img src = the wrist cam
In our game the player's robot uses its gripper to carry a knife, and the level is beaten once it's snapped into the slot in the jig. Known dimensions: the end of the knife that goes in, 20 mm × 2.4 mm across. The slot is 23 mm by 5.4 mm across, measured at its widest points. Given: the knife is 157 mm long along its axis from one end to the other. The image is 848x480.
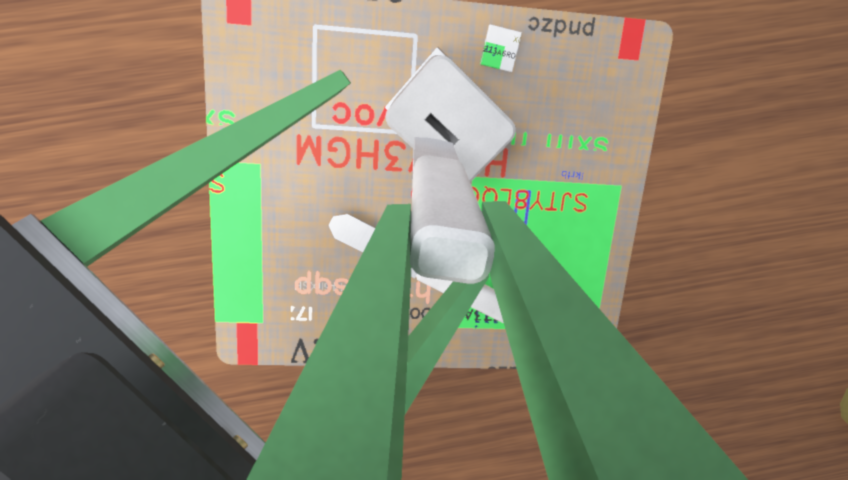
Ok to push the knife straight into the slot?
Not yet. Roll the knife 34 deg clockwise, as seen from its back end. Move the knife 6 mm right and 1 mm toward the top of the picture. Then push it straight in.
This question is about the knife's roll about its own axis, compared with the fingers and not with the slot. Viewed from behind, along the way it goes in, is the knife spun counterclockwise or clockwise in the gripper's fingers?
clockwise
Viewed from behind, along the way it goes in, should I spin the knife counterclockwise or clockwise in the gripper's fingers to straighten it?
counterclockwise
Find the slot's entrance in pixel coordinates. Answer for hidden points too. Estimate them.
[442, 129]
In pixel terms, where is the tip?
[432, 139]
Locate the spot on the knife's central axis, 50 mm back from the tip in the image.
[436, 159]
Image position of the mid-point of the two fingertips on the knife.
[446, 223]
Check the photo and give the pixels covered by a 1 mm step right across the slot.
1.7
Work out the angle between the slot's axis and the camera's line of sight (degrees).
9 deg
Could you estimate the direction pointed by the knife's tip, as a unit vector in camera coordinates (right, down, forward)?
[-0.01, -0.36, 0.93]
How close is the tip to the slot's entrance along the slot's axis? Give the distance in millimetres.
Unclear from nearly end-on: roughly 15 to 45 mm. A look from the side would help.
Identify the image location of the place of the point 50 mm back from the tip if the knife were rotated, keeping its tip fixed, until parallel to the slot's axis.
[435, 158]
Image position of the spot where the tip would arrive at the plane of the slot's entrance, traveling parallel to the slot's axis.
[431, 132]
